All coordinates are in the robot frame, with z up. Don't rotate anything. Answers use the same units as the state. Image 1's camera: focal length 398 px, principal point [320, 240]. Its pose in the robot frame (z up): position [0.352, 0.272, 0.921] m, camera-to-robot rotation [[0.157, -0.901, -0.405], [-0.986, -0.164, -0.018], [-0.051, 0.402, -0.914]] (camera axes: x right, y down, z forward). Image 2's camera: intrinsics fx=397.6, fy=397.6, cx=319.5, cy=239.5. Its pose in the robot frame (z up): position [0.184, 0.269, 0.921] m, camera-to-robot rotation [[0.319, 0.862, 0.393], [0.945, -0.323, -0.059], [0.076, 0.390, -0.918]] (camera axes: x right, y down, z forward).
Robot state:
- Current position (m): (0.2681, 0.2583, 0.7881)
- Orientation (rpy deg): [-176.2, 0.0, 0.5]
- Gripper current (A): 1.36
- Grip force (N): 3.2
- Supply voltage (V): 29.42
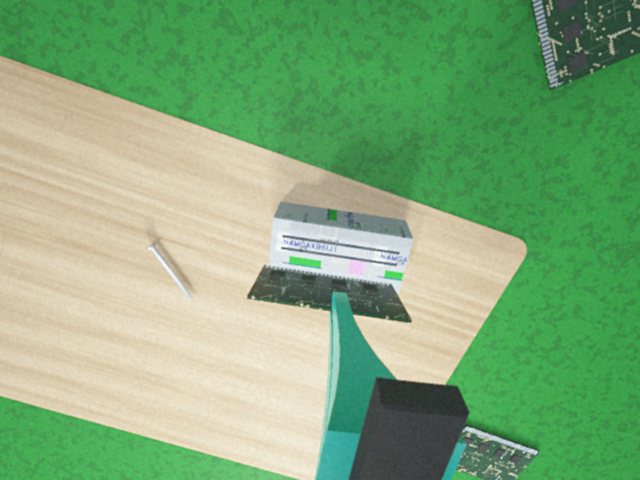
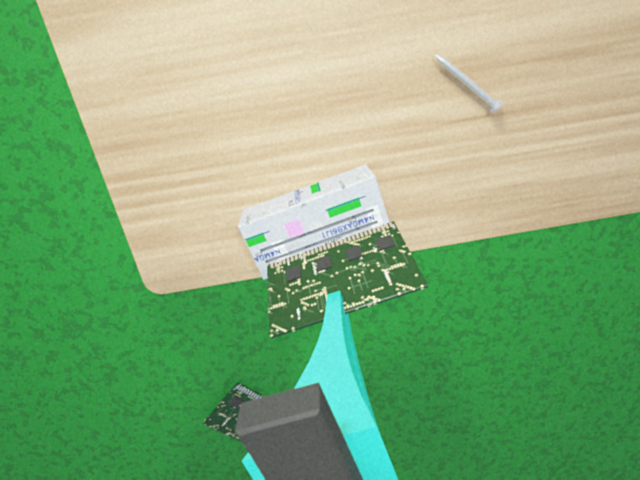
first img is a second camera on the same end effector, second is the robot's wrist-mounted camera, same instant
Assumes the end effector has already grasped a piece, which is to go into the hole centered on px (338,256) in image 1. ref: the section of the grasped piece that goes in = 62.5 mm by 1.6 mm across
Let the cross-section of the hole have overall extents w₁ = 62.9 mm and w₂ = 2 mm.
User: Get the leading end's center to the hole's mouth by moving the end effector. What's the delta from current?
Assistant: (0.0003, -0.0052, -0.0223)

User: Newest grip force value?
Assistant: 3.2 N

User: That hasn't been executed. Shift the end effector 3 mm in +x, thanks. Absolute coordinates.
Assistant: (0.2711, 0.2583, 0.7881)
